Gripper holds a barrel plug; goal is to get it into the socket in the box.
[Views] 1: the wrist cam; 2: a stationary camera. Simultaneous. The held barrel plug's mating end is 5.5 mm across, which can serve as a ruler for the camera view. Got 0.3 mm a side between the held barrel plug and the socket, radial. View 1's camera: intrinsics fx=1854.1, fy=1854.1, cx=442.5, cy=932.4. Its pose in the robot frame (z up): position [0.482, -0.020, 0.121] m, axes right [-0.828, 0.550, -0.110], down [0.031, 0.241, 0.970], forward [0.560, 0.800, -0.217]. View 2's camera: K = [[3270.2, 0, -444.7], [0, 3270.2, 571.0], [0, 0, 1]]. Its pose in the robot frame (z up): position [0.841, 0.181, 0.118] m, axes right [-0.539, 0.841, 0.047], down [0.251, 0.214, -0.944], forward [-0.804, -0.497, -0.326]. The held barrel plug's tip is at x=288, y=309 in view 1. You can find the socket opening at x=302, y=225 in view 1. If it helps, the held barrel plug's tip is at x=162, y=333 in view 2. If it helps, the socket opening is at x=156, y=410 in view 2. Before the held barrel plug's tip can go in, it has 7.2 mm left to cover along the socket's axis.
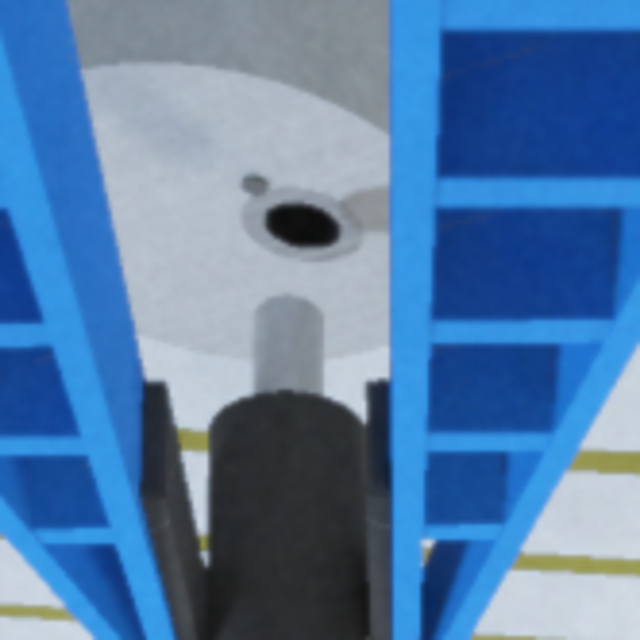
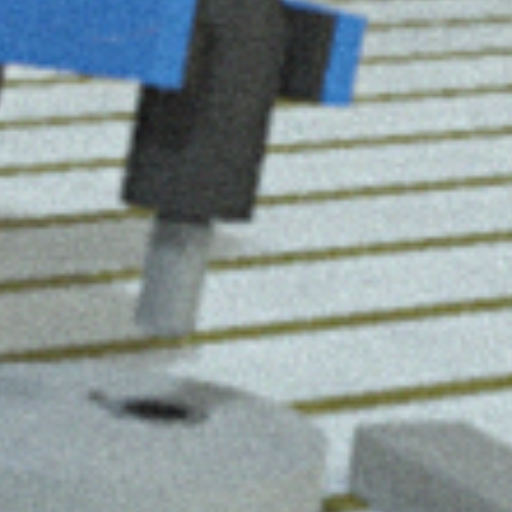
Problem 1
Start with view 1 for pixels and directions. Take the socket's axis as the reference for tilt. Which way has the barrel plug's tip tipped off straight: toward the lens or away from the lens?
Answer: Away from the lens, by 5°.

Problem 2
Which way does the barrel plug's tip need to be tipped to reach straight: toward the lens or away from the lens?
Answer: Toward the lens, by 5°.

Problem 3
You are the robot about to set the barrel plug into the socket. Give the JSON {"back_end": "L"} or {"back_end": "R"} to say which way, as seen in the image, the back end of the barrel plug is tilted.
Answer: {"back_end": "R"}

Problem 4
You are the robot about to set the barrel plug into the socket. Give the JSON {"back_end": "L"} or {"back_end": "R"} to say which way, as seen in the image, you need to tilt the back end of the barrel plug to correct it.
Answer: {"back_end": "L"}
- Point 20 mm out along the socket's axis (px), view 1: x=269, y=461
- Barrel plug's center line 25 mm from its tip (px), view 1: x=288, y=604
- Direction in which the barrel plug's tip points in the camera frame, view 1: [-0.03, -0.96, 0.28]
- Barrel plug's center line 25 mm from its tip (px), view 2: x=214, y=54
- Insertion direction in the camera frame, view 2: [-0.05, 0.94, 0.33]
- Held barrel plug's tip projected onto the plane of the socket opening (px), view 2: x=154, y=411
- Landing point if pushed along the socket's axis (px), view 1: x=299, y=225
